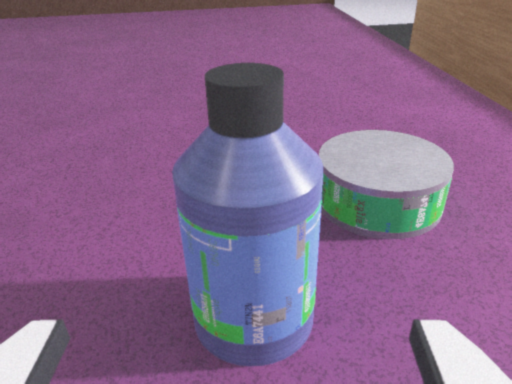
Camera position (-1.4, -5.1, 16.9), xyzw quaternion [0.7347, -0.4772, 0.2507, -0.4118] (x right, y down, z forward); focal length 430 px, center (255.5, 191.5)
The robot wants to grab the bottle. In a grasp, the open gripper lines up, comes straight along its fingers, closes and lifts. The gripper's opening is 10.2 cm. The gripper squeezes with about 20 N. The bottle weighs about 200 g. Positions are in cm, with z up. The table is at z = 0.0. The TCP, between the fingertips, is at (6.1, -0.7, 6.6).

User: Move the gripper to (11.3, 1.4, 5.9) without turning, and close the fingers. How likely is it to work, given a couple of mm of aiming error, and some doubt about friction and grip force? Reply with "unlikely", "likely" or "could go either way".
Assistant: likely

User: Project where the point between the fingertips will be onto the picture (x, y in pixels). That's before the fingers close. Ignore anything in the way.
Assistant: (249, 231)
